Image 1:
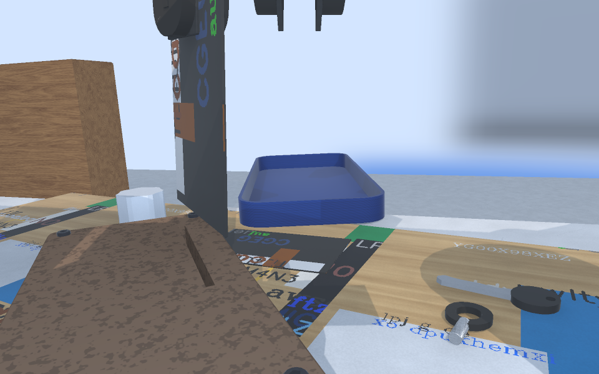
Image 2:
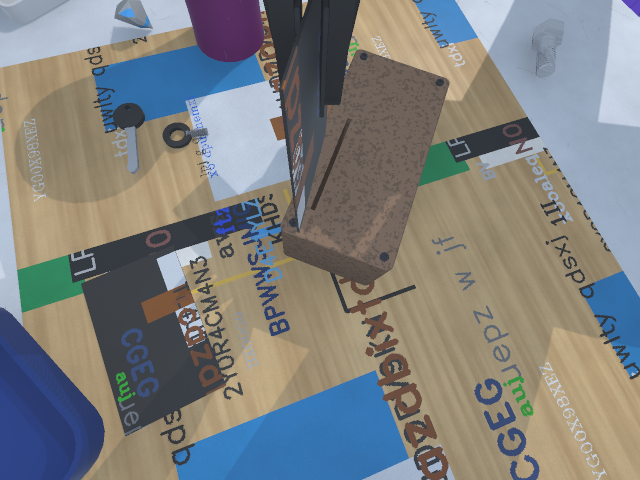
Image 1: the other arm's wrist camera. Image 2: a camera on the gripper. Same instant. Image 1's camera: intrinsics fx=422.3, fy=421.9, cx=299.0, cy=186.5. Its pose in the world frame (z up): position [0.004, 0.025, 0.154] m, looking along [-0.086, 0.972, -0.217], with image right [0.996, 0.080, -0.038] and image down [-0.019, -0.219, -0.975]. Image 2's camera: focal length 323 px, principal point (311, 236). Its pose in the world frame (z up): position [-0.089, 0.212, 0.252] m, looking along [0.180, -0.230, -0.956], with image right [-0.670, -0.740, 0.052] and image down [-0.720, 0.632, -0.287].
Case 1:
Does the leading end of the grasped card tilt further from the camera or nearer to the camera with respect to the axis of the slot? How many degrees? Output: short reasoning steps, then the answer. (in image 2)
If it were straight, the grasped card would be seen about 27° from end-on
It's seen about 28° from end-on
Its top leans 28 - 27 = 1° further from the camera, so its leading end points nearer to the camera
=> Nearer, 1 deg
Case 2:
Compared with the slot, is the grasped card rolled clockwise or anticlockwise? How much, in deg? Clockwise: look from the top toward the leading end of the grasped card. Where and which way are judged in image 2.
Anticlockwise, 7 deg
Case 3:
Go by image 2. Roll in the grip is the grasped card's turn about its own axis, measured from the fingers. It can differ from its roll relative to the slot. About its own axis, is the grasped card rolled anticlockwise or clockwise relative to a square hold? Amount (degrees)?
Clockwise, 13 deg
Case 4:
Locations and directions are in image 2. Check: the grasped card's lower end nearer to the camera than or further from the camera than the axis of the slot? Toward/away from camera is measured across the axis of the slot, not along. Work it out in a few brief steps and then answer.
Image 2: leading end at (312, 179), slot at (332, 161)
Image 1: leading end at (198, 215), slot at (193, 249)
Let g be the gap along the axis, d the offset away from image 2's camera, and s the offset to the right in image 2
s ≈ -7.9 mm
In image 2 it looks -10.0 mm out along the axis: 0.51 g + 0.86 d + 0.04 s = -10.0
In image 1 it looks 11.3 mm out along the axis: 0.94 g - 0.32 d - 0.11 s = 11.3
Solving: g = 6.0 mm, d = -14.8 mm
=> Nearer
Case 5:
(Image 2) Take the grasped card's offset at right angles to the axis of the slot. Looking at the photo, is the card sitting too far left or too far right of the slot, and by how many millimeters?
Too far left, 7.9 mm
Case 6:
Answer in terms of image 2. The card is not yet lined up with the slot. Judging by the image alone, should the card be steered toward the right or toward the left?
Toward the right
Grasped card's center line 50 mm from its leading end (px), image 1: (193, 62)
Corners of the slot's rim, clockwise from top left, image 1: (178, 226), (184, 225), (214, 284), (205, 286)
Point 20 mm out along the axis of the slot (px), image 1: (186, 185)
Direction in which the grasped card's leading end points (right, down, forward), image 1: [-0.02, 0.98, 0.20]
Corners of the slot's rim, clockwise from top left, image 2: (347, 118), (351, 119), (314, 210), (310, 208)
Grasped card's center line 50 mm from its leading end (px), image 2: (312, 105)
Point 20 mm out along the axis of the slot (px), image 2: (337, 138)
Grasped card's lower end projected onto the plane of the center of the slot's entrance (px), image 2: (311, 185)
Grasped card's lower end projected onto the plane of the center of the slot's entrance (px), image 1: (200, 232)
